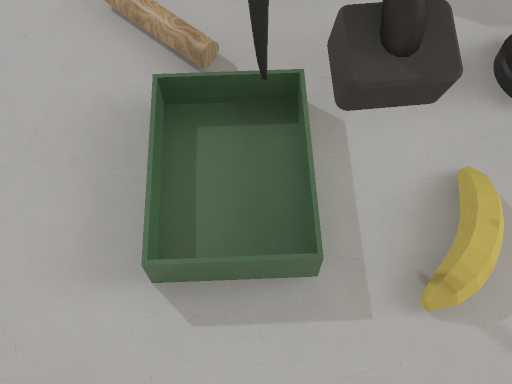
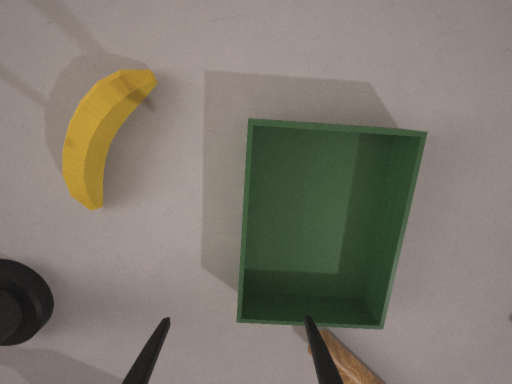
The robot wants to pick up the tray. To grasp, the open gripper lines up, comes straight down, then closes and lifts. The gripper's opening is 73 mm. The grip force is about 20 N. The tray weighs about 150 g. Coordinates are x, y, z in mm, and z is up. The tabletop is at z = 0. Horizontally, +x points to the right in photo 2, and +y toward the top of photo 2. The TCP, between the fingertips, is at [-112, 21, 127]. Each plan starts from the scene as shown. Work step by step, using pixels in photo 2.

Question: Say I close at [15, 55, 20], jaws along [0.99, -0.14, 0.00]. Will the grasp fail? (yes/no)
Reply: Open fingertips: [346, 195] and [427, 206]
Their height above the table: 20 mm
Way in: clear.
The fingers overlap it by 23 mm from their tips.
Width at the pads: 3 mm
Once gripped, the pads press on it head-on.
Weight: about 150 g
Center of mass: [315, 222], 70 mm horizontally from the middle of where it's gripped
The pads can hold that.
Answer: no

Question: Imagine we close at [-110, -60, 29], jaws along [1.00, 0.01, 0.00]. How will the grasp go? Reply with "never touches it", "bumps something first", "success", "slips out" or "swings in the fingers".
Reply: Open fingertips: [208, 319] and [284, 318]
Their height above the table: 29 mm
Way in: clear.
Between the pads: nothing. They close 1 mm to the side of it.
Answer: never touches it

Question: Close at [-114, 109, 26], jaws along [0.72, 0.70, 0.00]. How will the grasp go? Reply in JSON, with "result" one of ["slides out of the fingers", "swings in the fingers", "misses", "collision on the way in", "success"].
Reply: Open fingertips: [208, 169] and [272, 105]
Their height above the table: 26 mm
Way in: clear.
The fingers overlap it by 17 mm from their tips.
They meet a corner or a slope.
That's too steep for friction to hold.
Answer: {"result": "slides out of the fingers"}

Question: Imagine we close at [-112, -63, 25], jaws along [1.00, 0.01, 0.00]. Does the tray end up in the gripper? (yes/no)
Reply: Open fingertips: [206, 319] and [282, 318]
Their height above the table: 25 mm
Way in: clear.
Between the pads: nothing. They close 5 mm to the side of it.
Answer: no
